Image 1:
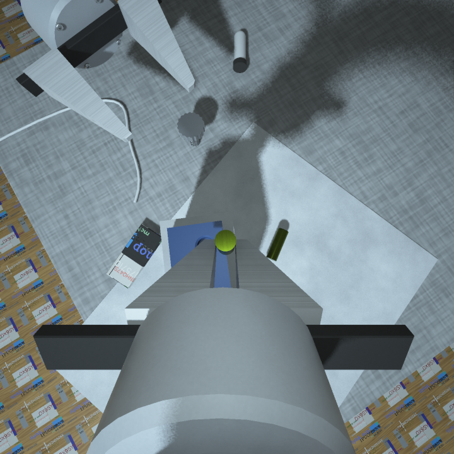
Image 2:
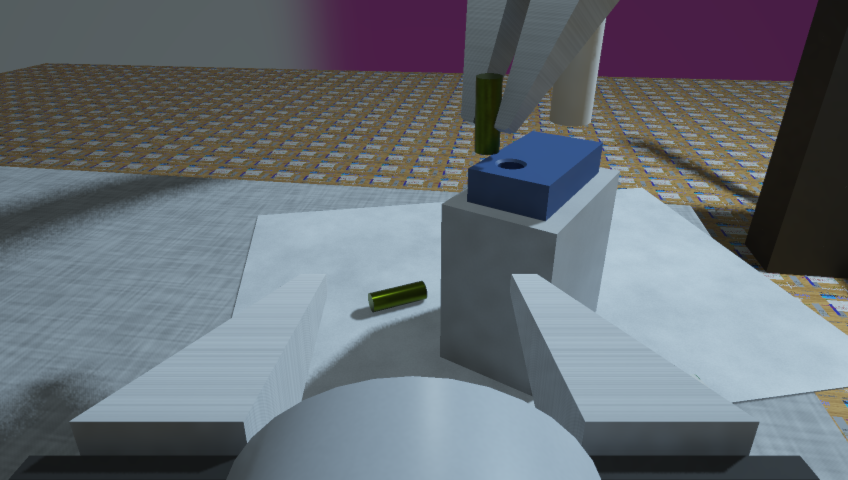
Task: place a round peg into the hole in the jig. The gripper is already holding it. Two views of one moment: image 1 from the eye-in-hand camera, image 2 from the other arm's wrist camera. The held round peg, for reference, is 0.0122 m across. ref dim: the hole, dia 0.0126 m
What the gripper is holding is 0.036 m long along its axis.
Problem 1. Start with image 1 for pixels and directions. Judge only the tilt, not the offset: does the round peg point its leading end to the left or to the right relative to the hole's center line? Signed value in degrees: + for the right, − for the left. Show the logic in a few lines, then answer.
Leading end at (226, 246)
30 mm back along its center line: (225, 241)
If it were straight, that would be at (226, 243)
The difference has a component of 0.5 px to the left
At about 1.71 px/mm, that's 0.5 / 1.71 = 0.3 mm
Its tail end leans asin(0.3 / 30) = 1° that way, so its leading end points to the right
Final answer: 1
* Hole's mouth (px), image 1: (205, 245)
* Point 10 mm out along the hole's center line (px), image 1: (204, 244)
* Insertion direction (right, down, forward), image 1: [-0.01, 0.14, 0.99]
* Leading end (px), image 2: (486, 150)
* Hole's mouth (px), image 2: (510, 163)
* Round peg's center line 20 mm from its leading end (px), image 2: (488, 110)
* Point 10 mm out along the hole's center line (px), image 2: (512, 143)
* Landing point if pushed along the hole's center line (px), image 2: (486, 157)
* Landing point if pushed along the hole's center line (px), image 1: (226, 246)
